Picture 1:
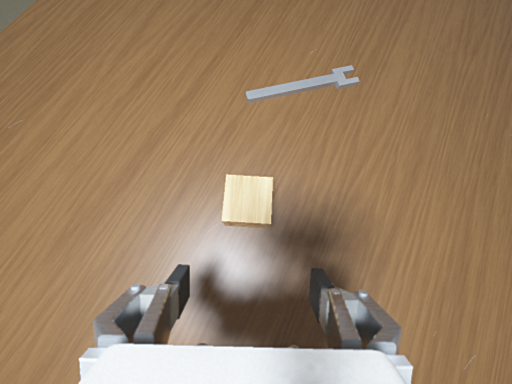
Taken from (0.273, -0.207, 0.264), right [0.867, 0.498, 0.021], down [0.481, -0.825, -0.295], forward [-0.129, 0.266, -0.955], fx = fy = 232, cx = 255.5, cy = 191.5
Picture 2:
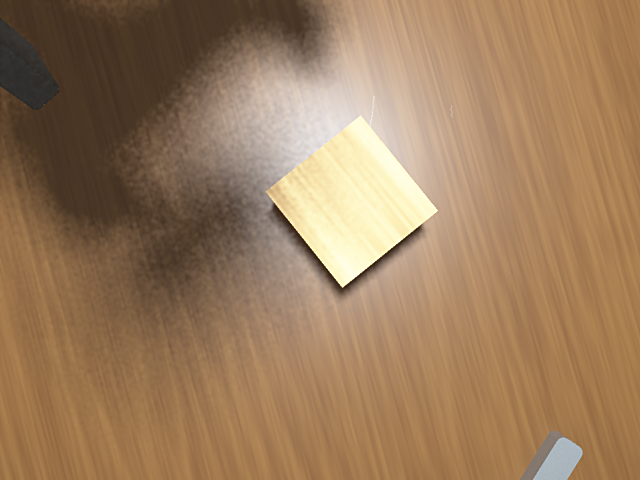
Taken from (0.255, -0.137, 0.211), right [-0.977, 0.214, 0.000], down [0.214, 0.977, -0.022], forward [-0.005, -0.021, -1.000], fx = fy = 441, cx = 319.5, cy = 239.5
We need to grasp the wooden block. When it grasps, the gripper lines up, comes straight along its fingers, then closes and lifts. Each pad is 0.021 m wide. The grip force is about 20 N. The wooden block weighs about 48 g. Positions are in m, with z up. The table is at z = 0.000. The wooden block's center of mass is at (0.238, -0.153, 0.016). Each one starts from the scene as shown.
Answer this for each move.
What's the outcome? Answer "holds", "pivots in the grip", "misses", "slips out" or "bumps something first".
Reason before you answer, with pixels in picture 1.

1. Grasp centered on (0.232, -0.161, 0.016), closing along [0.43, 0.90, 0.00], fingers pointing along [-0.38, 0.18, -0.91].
Open fingertips: (207, 226) and (269, 186)
Their height above the table: 0.016 m
Way in: a finger hits the wooden block at (272, 182).
Answer: bumps something first

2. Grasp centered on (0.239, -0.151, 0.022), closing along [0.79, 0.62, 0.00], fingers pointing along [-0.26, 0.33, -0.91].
Open fingertips: (212, 204) and (286, 194)
Their height above the table: 0.022 m
Way in: clear.
The fingers overlap it by 0.017 m from their tips.
Width at the pads: 0.054 m
Once gripped, the pads press on it about 10° from head-on.
Weight: about 48 g
Center of mass: (248, 202)
The pads can hold that.
Answer: holds
